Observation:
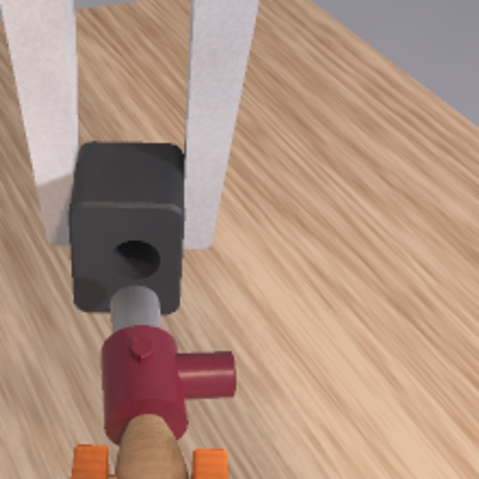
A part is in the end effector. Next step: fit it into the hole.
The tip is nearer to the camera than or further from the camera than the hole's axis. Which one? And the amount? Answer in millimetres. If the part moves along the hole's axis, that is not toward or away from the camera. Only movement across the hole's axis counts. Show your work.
Tip at (134, 302), hole at (135, 260)
Gap along the axis ≈ 8.0 mm
Pushed straight in, it lands at (135, 275)
Its miss has a component of 15.3 px further from the camera
Scale that way ≈ 3.91 px/mm
Offset = 15.3 / 3.91 = 3.9 mm
Answer: 3.9 mm further
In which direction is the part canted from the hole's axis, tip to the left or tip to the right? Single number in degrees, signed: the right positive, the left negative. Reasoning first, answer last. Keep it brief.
Tip at (134, 302)
30 mm back along its center line: (146, 427)
If it were straight, that would be at (127, 425)
The difference has a component of 19.0 px to the right
At about 6.06 px/mm, that's 19.0 / 6.06 = 3.1 mm
Its back end leans asin(3.1 / 30) = 6° that way, so its tip points to the left
Answer: -6
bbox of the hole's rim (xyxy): [110, 240, 160, 279]
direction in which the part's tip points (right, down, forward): [-0.07, -0.70, 0.71]
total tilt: 6 degrees
